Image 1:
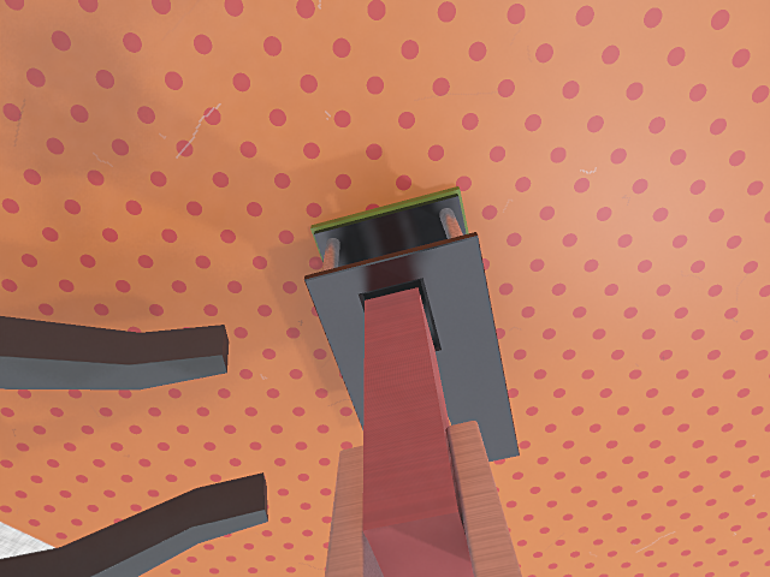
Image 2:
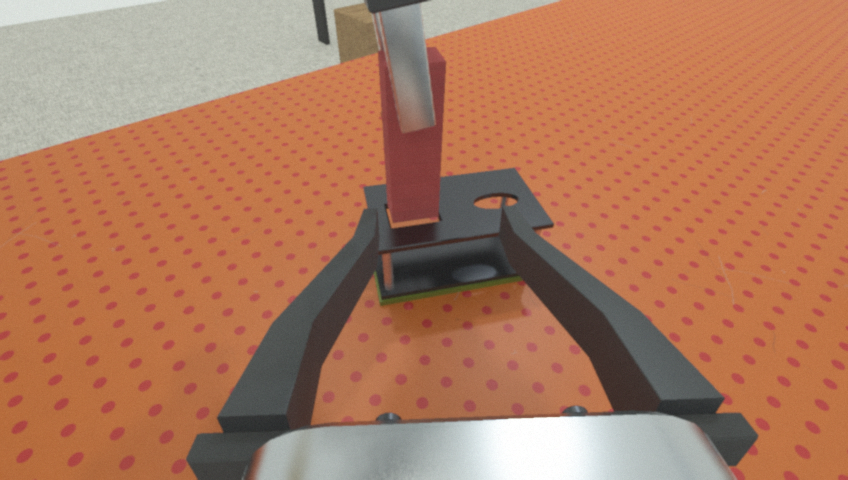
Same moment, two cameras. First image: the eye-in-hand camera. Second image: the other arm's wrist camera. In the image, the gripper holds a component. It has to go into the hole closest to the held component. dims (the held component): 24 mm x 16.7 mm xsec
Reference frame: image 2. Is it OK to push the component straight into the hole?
Yes. It's lined up and straight, so push it straight in.
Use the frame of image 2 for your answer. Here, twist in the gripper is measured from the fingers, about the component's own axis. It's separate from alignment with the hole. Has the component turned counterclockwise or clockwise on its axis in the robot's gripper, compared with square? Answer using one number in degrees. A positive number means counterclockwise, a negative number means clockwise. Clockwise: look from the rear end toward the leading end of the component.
0
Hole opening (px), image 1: (401, 322)
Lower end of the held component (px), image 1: (400, 326)
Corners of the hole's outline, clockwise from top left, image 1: (361, 295), (420, 281), (438, 348), (383, 361)
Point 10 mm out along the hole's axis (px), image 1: (403, 341)
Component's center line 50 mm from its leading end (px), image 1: (413, 445)
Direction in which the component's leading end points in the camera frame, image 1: [-0.03, -0.49, 0.87]
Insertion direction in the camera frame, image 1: [-0.03, -0.49, 0.87]
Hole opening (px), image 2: (412, 212)
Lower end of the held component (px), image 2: (412, 209)
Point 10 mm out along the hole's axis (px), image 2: (412, 197)
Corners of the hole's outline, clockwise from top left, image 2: (385, 204), (431, 198), (440, 219), (391, 226)
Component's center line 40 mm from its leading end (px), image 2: (411, 142)
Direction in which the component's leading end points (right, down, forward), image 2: [-0.01, 0.71, 0.70]
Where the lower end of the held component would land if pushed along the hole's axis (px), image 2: (412, 212)
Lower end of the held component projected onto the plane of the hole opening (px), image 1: (400, 322)
